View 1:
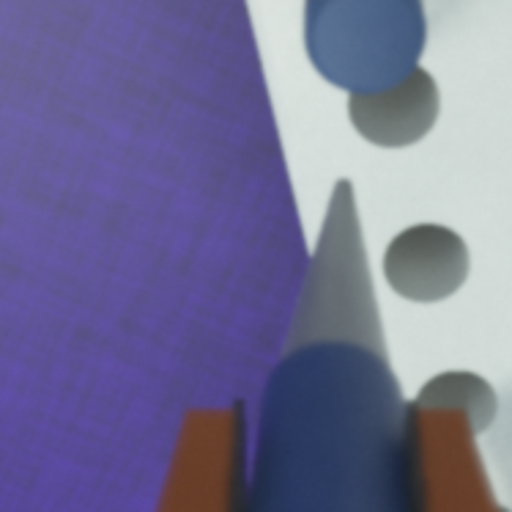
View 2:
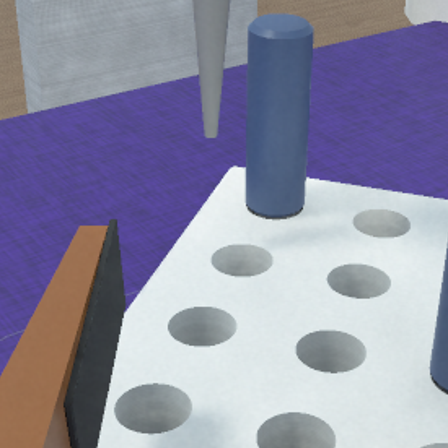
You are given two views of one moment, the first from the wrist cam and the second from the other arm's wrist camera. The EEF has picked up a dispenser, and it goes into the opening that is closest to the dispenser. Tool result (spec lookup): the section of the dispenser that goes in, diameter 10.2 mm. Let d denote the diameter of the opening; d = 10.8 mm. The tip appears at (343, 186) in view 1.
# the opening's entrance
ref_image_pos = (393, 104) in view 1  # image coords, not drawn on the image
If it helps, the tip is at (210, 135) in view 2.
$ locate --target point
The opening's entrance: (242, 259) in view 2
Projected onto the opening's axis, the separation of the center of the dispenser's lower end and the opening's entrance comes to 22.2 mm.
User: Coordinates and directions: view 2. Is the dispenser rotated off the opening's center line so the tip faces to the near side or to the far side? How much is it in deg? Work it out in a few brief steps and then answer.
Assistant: If it were straight, the dispenser would be seen about 65° from end-on
It's seen about 69° from end-on
Its back end leans 69 - 65 = 4° to the far side, so its tip points to the near side
=> near side, 4 deg
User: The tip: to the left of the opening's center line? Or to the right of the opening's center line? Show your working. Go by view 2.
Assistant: Tip at (210, 135), opening at (242, 259)
Gap along the axis ≈ 22.2 mm
Pushed straight in, it lands at (211, 250)
Its miss has a component of 30.8 px left
Scale that way ≈ 5.74 px/mm
Offset = 30.8 / 5.74 = 5.4 mm
=> left
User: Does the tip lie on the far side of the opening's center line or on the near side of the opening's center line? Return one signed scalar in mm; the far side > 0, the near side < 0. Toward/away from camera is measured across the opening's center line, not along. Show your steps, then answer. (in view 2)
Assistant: View 2: tip at (210, 135), opening at (242, 259)
View 1: tip at (343, 186), opening at (393, 104)
Let g be the gap along the axis, d the offset away from view 2's camera, and s the offset to the right in view 2
s ≈ -5.4 mm
In view 2 it looks 20.3 mm out along the axis: 0.85 g + 0.53 d + 0.01 s = 20.3
In view 1 it looks 7.6 mm out along the axis: 0.37 g - 0.85 d - 0.37 s = 7.6
Solving: g = 22.1 mm, d = 3.0 mm
=> +3.0
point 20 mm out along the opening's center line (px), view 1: (401, 175)
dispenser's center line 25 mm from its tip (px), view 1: (338, 283)
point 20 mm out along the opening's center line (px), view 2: (243, 155)
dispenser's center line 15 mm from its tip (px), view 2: (211, 45)
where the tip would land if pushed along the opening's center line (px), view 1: (340, 106)
